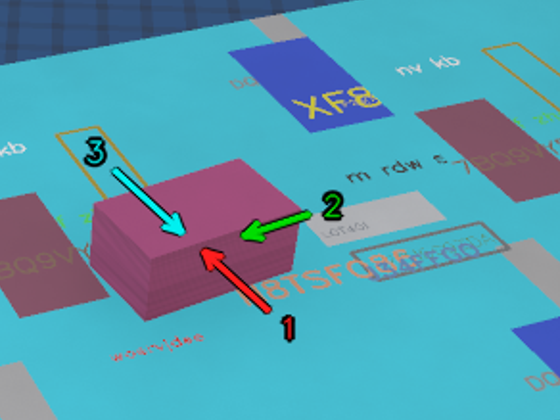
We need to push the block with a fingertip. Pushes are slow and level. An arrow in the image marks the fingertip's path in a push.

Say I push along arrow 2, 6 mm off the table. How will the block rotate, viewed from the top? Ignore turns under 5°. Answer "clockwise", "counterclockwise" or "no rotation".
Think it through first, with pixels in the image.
The push goes from [308, 214] to [244, 235].
In the image, it goes mostly left.
The center of mass is at [193, 237]. Projected to the push's height, it's at [191, 254].
The push's line passes through the center of mass.
Pushing left, through the center of mass, slides it with almost no turn.
Answer: no rotation
